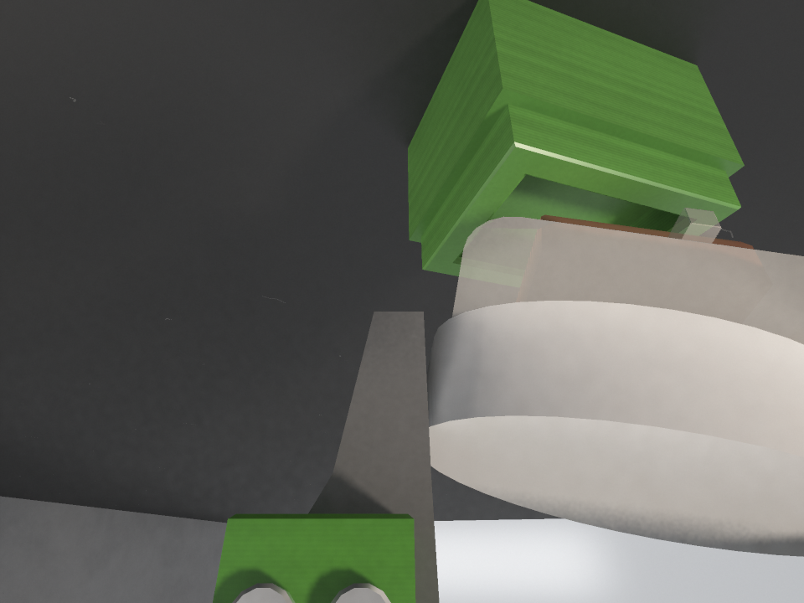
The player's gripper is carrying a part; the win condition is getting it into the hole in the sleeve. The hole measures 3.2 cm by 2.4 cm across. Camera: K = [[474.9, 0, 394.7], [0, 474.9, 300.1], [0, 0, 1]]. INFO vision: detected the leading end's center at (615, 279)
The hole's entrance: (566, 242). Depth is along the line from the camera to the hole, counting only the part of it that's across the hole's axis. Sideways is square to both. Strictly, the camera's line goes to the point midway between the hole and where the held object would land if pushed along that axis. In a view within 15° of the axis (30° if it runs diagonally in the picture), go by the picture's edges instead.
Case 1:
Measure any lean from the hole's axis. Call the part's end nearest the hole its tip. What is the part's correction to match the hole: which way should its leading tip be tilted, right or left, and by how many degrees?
Left, 3 degrees
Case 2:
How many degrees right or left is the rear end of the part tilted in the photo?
3° left.
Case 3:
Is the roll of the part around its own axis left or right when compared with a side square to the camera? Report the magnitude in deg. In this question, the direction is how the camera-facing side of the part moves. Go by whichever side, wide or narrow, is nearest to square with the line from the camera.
26° right
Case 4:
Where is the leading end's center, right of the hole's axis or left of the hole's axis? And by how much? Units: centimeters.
0.65 cm right
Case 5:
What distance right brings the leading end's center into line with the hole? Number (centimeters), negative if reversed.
-0.65
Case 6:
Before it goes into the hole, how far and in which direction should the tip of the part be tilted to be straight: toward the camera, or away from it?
20° toward the camera
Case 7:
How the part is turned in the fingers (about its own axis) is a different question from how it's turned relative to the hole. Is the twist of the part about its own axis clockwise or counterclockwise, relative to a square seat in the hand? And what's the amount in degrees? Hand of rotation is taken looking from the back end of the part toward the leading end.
2° clockwise
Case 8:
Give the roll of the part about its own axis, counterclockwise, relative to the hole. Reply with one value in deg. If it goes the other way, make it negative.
+19
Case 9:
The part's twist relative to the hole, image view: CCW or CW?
CCW
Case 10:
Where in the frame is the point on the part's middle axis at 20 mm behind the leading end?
(632, 370)
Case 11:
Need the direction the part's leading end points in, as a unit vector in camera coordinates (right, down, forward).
[0.20, -0.68, 0.70]
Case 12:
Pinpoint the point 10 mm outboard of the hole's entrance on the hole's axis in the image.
(576, 289)
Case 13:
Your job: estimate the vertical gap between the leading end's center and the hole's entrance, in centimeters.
0.85
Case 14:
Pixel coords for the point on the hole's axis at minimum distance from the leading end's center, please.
(574, 282)
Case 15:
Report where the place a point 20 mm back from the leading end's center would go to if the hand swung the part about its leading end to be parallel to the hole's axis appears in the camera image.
(644, 391)
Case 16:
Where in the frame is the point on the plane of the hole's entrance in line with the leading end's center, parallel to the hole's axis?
(605, 240)
